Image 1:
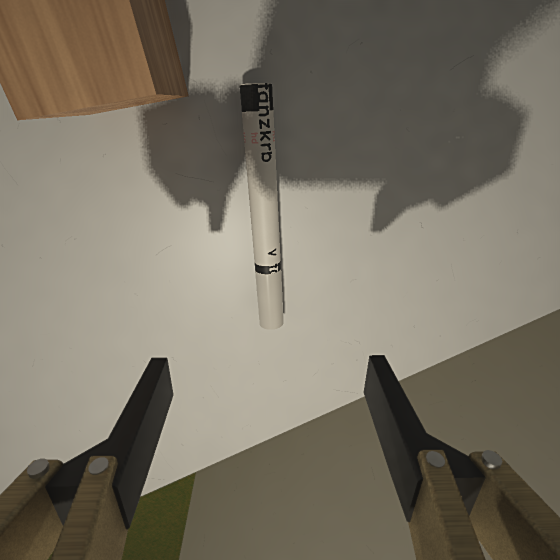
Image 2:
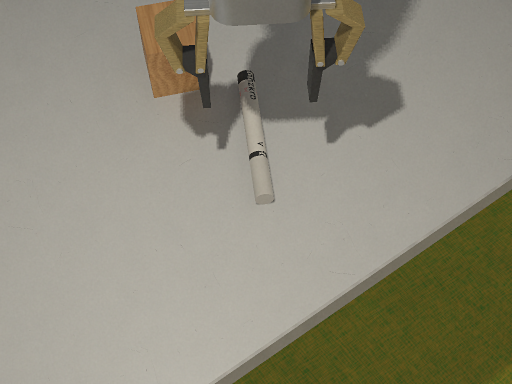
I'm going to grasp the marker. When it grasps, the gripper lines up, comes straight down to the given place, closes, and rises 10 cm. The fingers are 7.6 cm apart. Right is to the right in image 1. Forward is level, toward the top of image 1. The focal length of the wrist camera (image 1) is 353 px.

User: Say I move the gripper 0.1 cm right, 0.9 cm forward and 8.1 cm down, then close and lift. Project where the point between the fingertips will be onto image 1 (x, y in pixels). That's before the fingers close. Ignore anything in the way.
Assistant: [270, 266]

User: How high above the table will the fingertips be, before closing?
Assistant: 1.9 cm

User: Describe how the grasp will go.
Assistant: The fingers miss it, and close on air.

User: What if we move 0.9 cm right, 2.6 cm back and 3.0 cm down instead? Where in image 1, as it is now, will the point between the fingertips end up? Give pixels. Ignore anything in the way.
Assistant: [287, 374]

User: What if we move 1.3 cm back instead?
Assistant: [269, 400]
